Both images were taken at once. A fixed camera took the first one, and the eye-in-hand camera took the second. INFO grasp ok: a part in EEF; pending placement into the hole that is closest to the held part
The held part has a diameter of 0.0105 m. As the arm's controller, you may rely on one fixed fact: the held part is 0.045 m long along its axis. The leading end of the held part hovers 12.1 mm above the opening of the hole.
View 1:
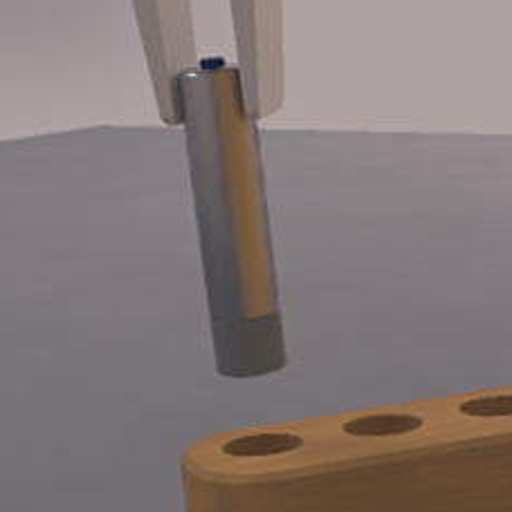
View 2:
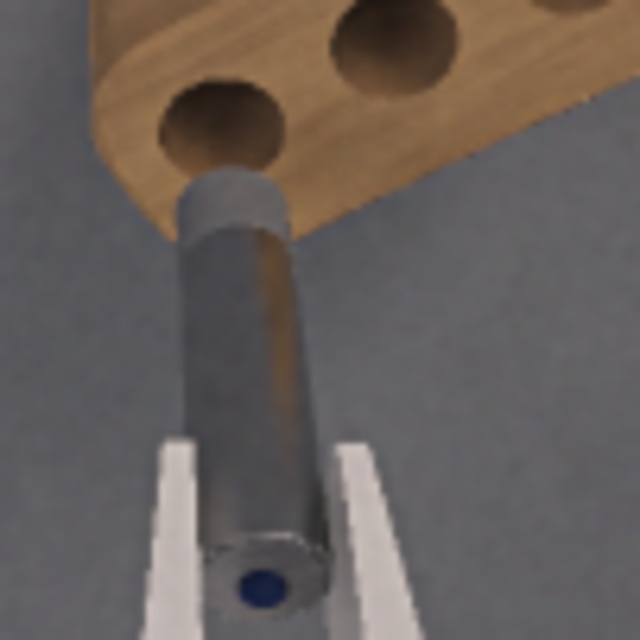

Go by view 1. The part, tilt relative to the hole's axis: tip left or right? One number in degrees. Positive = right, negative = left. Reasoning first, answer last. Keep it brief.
Tip at (252, 368)
30 mm back along its center line: (225, 167)
If it were straight, that would be at (231, 165)
The difference has a component of 5.8 px left
At about 7.0 px/mm, that's 5.8 / 7.0 = 0.8 mm
Its back end leans asin(0.8 / 30) = 2° that way, so its tip points right
=> 2

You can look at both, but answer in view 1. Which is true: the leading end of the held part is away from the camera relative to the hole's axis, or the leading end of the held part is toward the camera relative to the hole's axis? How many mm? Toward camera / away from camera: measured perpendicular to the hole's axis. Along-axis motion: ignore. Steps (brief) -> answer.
View 1: tip at (252, 368), hole at (262, 444)
View 2: tip at (231, 210), hole at (222, 132)
Let g be the gap along the axis, d the offset away from view 1's camera, and s the offset to the right in view 1
s ≈ -0.3 mm
In view 1 it looks 11.4 mm out along the axis: 0.96 g + 0.26 d = 11.4
In view 2 it looks 7.4 mm out along the axis: 0.54 g - 0.83 d - 0.15 s = 7.4
Solving: g = 12.1 mm, d = -1.0 mm
=> Toward, 1.0 mm

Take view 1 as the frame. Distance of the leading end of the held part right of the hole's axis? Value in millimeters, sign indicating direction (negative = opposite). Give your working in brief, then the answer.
Tip at (252, 368), hole at (262, 444)
Gap along the axis ≈ 12.1 mm
Pushed straight in, it lands at (260, 446)
Its miss has a component of 2.1 px left
Scale that way ≈ 6.64 px/mm
Offset = 2.1 / 6.64 = 0.3 mm
=> -0.3

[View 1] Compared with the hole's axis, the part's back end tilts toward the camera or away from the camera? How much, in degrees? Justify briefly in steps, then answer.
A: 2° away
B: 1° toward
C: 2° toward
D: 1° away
If it were straight, the part would be seen about 77° from end-on
It's seen about 75° from end-on
Its back end leans 77 - 75 = 2° toward the camera, so its tip points away from the camera
=> C
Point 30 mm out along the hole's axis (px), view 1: (242, 248)
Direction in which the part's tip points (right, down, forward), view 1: [0.10, 0.93, 0.34]
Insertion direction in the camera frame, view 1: [0.08, 0.95, 0.31]
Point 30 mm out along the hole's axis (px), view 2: (247, 323)
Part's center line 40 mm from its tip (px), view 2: (259, 540)
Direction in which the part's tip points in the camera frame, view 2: [0.02, -0.78, 0.63]
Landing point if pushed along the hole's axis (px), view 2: (222, 141)
